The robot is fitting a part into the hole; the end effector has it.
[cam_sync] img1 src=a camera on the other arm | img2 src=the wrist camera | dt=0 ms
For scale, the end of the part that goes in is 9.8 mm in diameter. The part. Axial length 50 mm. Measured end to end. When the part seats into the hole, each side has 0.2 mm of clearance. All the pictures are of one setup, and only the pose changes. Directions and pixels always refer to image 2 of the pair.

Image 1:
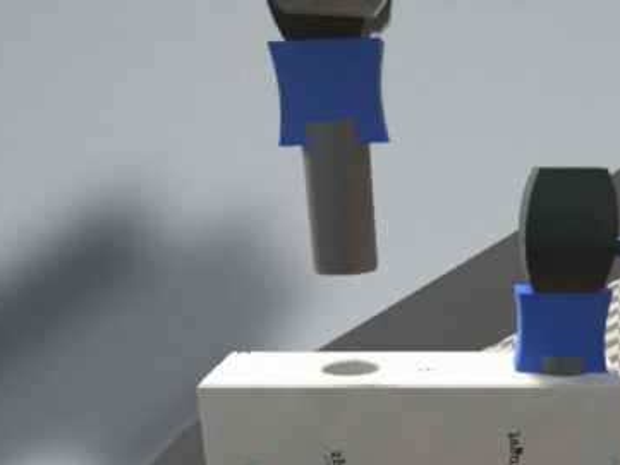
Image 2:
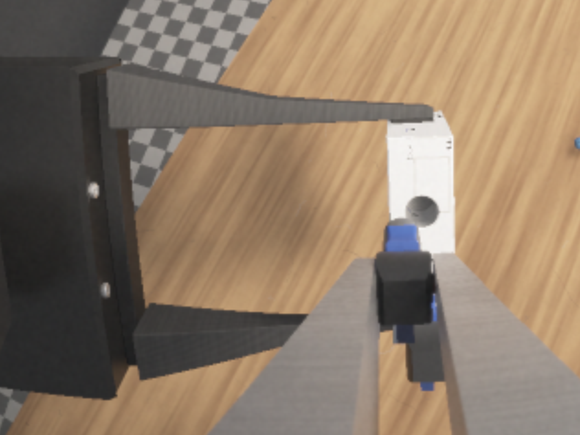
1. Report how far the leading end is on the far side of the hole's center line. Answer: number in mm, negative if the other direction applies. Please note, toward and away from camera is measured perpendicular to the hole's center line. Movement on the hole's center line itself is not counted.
0.5
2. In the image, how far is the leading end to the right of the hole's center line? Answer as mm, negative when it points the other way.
-6.2
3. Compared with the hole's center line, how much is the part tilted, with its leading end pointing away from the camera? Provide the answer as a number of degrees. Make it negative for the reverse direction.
2.0
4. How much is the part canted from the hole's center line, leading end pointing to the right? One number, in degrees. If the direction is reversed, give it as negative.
-0.4
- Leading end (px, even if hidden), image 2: (401, 233)
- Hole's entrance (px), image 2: (421, 212)

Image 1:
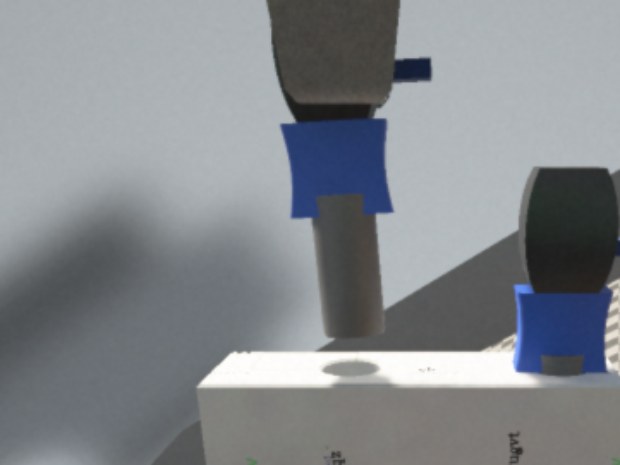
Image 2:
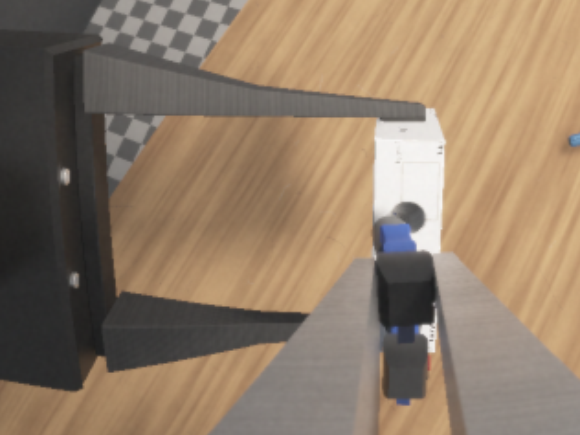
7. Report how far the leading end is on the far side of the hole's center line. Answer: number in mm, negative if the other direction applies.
1.2
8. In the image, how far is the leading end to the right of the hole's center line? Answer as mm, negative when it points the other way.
-5.0
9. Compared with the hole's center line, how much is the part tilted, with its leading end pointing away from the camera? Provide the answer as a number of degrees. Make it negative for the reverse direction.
3.1
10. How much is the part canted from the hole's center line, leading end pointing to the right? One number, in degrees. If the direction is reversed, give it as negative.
-5.0
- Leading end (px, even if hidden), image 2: (389, 232)
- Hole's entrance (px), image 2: (407, 218)

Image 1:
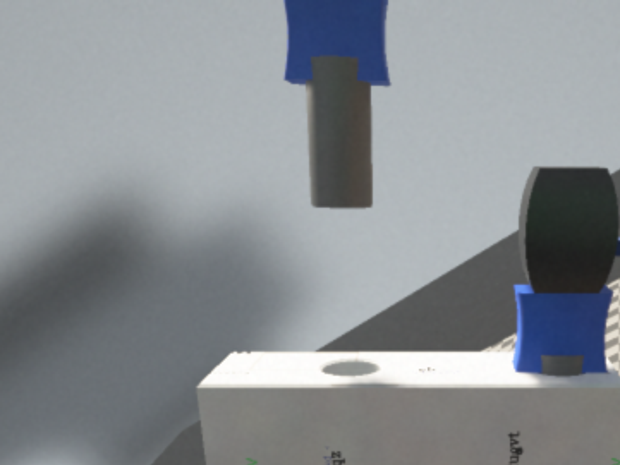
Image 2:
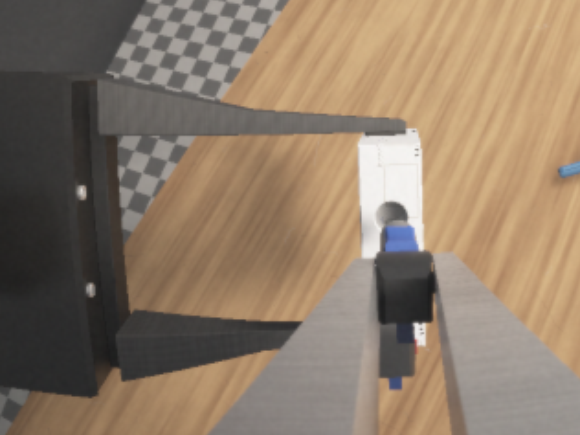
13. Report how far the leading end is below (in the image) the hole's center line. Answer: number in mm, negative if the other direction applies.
-0.6
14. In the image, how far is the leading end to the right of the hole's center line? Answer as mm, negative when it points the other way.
2.0
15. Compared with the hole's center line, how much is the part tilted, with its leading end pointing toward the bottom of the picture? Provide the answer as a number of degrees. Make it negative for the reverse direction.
-1.0
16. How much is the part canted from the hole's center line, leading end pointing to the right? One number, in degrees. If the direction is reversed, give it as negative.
-1.9
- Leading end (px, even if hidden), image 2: (397, 236)
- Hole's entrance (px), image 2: (391, 217)

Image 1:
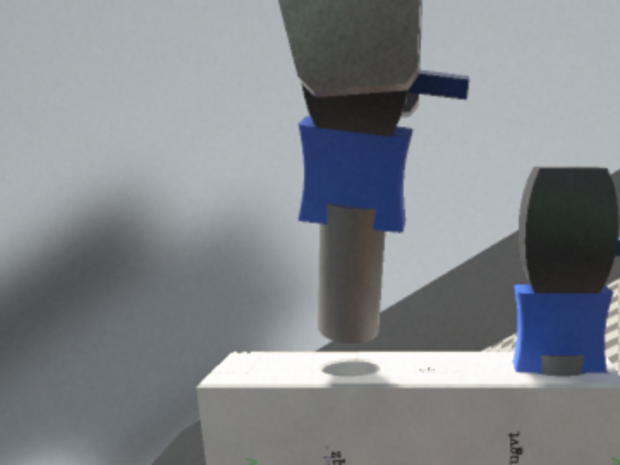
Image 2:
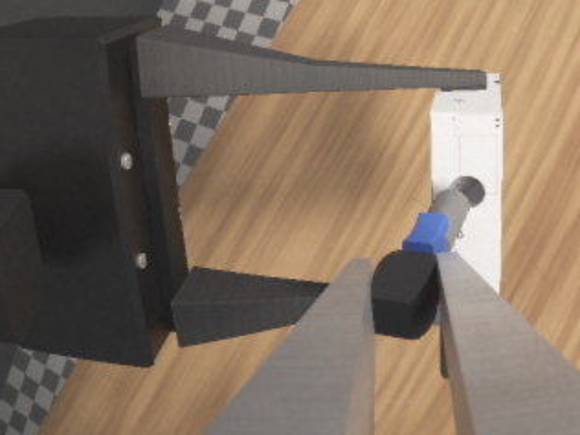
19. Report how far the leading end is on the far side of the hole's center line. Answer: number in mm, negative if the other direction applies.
0.6
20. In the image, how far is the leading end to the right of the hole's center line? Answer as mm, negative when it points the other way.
-3.4
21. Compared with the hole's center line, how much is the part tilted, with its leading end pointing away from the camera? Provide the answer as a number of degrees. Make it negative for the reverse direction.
-7.8
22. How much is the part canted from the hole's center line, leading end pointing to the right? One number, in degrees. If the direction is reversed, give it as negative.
10.3
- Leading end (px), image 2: (452, 204)
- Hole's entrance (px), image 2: (466, 193)
